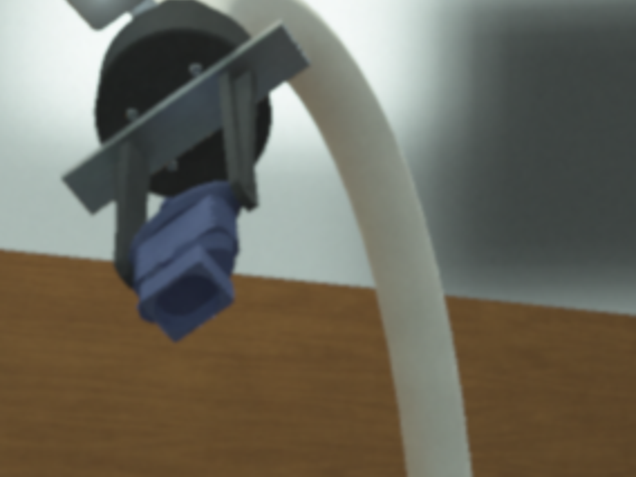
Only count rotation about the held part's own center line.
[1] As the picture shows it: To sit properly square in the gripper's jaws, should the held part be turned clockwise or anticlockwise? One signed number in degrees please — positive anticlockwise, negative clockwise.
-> -2.1

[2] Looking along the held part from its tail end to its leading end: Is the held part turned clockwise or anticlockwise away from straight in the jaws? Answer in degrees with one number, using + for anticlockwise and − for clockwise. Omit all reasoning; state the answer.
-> -2.1

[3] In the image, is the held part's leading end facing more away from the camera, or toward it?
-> toward
